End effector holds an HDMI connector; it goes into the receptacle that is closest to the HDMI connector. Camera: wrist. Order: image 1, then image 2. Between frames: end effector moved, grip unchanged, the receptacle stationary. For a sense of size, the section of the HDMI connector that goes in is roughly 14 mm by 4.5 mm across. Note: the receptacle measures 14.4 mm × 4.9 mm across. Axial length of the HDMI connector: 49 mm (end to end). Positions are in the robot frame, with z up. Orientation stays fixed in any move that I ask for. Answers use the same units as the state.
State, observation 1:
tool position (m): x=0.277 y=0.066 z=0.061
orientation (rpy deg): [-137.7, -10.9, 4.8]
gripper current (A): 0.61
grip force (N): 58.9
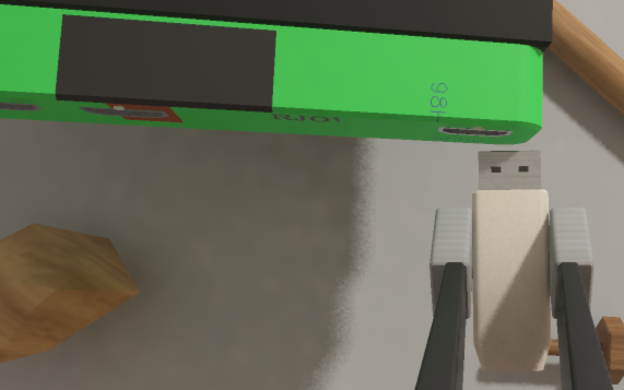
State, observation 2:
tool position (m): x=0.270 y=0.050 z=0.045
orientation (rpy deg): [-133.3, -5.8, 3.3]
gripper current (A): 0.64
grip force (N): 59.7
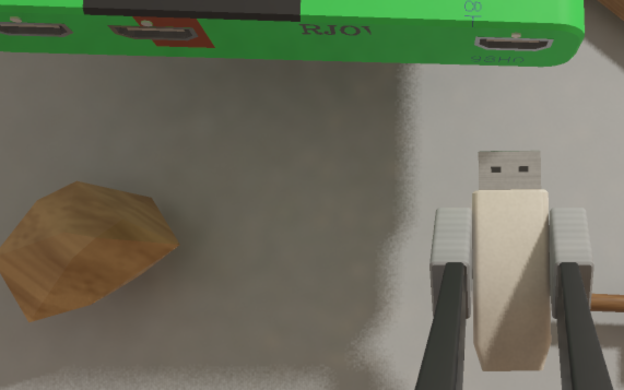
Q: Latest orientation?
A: [-133.3, -5.8, 3.3]

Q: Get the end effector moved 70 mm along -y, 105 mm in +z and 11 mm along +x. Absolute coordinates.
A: x=0.281 y=-0.020 z=0.150

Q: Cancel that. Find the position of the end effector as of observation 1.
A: x=0.277 y=0.066 z=0.061

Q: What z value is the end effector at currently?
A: 0.045
